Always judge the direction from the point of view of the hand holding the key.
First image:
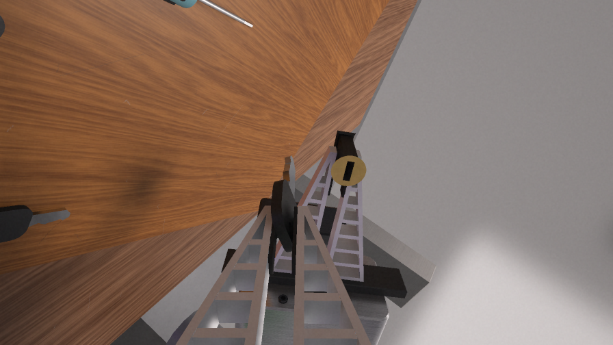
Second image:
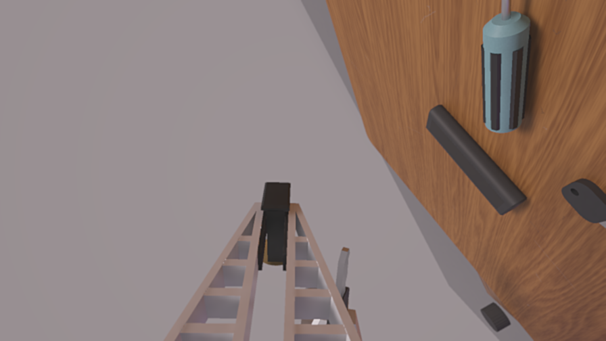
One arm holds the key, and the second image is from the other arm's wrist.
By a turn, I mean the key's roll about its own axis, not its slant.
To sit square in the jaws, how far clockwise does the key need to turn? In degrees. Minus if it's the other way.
15
